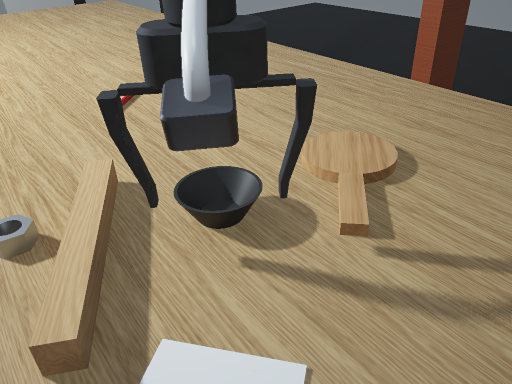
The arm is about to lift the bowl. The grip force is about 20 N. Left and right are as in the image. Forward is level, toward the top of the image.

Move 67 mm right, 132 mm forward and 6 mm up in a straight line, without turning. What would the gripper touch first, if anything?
Nothing
